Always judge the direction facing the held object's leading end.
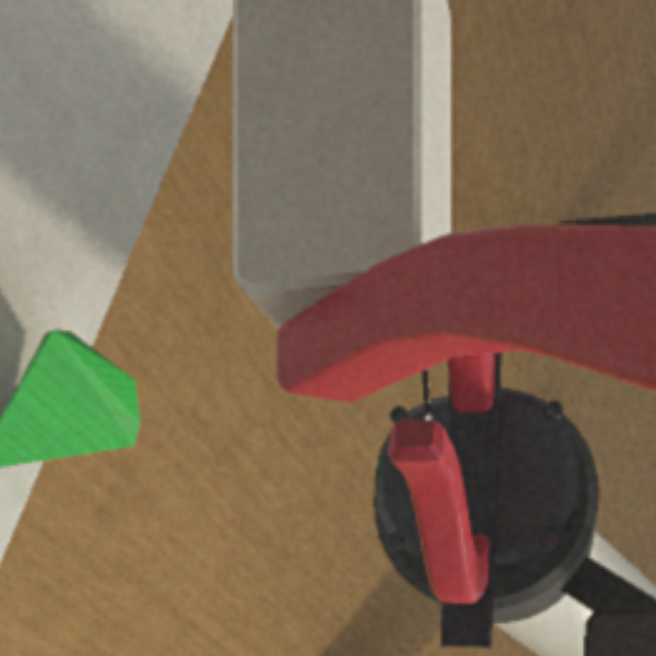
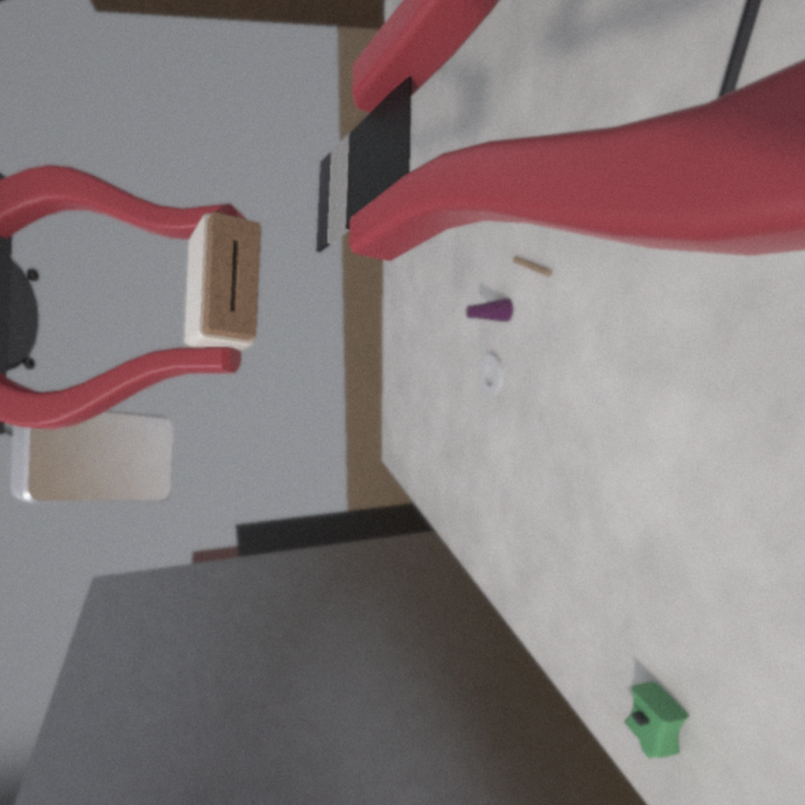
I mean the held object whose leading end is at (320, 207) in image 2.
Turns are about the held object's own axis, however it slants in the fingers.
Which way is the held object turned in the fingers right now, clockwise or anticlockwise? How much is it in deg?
6 degrees anticlockwise
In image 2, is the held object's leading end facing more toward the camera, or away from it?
away
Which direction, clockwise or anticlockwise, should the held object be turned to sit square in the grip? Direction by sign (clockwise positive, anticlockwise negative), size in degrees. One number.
6
